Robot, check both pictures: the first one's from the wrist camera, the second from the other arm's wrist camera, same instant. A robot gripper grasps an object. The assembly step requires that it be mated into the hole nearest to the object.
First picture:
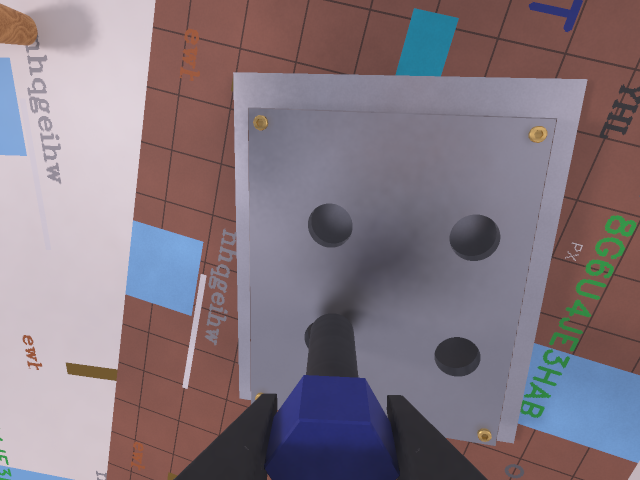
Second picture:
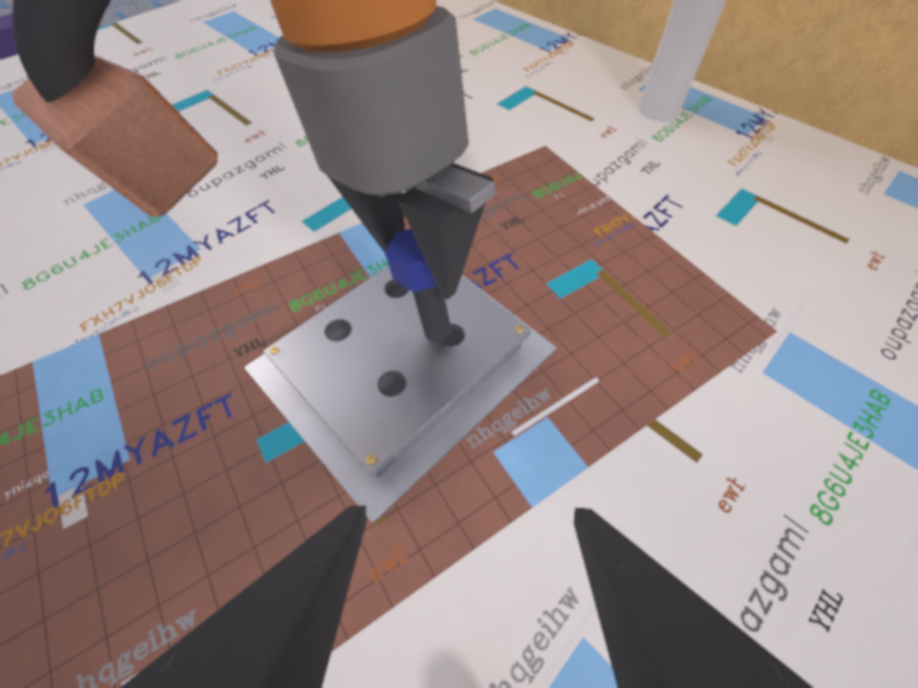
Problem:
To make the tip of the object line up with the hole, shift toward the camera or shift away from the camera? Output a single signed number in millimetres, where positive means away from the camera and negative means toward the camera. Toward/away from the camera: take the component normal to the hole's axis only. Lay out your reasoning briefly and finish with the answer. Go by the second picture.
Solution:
The second picture: tip at (438,333), hole at (451,334)
The first picture: tip at (332,330), hole at (324,339)
Let g be the gap along the axis, d the offset away from the second picture's camera, and s the offset to the right in the second picture
s ≈ -8.3 mm
In the second picture it looks 1.1 mm out along the axis: 0.55 g + 0.84 d + 0.02 s = 1.1
In the first picture it looks 1.5 mm across the axis (right is positive): 0.91 d - 0.42 s = 1.5
Solving: g = 5.6 mm, d = -2.2 mm
=> +2.2

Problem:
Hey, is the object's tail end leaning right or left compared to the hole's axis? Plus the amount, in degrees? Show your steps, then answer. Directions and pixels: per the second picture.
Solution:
Tip at (438,333)
50 mm back along its center line: (424,274)
If it were straight, that would be at (434,282)
The difference has a component of 10.2 px left
At about 1.85 px/mm, that's 10.2 / 1.85 = 5.5 mm
Its tail end leans asin(5.5 / 50) = 6° that way, so its tip points right
=> left, 6°

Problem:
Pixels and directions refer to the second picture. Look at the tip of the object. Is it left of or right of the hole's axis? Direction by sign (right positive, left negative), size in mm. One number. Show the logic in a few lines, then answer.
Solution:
Tip at (438,333), hole at (451,334)
Gap along the axis ≈ 5.7 mm
Pushed straight in, it lands at (438,338)
Its miss has a component of 12.8 px left
Scale that way ≈ 1.54 px/mm
Offset = 12.8 / 1.54 = 8.3 mm
=> -8.3

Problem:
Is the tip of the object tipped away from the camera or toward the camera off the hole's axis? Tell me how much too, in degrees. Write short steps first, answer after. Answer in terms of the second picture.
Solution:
Tip at (438,333)
50 mm back along its center line: (424,274)
If it were straight, that would be at (434,282)
The difference has a component of 8.8 px away from the camera
At about 1.41 px/mm, that's 8.8 / 1.41 = 6.2 mm
Its tail end leans asin(6.2 / 50) = 7° that way, so its tip points toward the camera
=> toward, 7°

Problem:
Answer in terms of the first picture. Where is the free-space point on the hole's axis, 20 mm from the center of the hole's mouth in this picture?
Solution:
(315,365)

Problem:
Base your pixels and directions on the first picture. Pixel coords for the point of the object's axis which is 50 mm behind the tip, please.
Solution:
(331,413)

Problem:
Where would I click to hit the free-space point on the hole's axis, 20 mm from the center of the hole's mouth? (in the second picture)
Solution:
(450,316)

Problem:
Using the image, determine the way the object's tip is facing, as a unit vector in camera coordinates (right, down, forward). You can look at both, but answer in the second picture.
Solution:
[0.12, 0.62, 0.77]

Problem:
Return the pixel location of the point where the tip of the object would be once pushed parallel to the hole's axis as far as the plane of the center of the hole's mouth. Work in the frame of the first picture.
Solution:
(334,324)
